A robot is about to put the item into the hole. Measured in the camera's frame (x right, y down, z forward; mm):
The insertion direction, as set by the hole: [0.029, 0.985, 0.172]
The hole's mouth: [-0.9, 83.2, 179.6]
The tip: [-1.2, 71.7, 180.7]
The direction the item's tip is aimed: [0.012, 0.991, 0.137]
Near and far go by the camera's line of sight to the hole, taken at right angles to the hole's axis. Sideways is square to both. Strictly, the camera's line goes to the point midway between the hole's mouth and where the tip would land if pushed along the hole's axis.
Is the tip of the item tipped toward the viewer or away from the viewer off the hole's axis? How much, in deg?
2° toward

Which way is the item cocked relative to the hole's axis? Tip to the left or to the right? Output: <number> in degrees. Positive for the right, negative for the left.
-1

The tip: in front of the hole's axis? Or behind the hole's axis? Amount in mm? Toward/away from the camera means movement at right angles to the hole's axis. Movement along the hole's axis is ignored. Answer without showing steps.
3.0 mm behind

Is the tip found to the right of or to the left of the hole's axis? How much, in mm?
0.1 mm right
